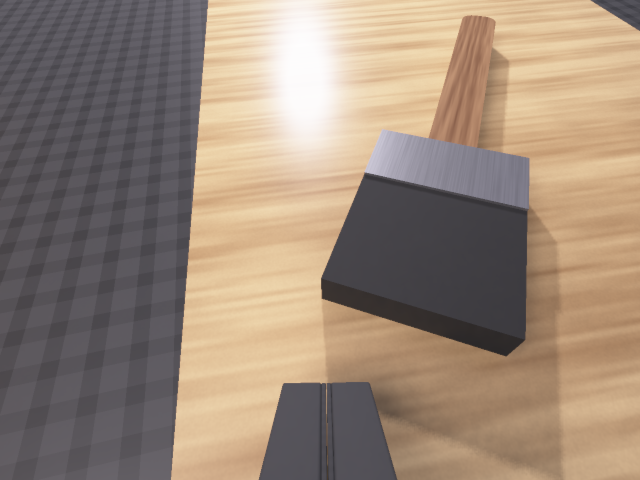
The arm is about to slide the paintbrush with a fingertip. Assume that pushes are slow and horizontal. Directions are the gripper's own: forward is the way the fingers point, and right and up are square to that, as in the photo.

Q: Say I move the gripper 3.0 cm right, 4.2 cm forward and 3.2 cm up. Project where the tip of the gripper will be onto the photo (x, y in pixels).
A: [418, 235]

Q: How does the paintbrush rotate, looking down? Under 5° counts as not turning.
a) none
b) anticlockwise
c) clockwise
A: a
